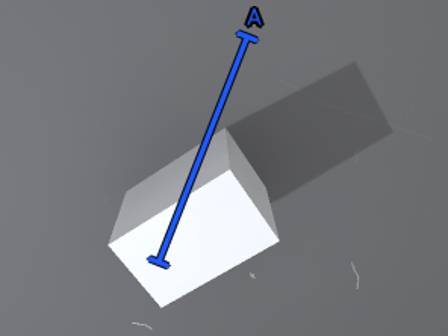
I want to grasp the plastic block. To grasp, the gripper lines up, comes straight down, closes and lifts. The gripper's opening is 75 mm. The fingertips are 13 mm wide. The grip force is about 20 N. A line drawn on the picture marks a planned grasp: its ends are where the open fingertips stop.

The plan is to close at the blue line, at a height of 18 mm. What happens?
A finger hits the plastic block on the way in.
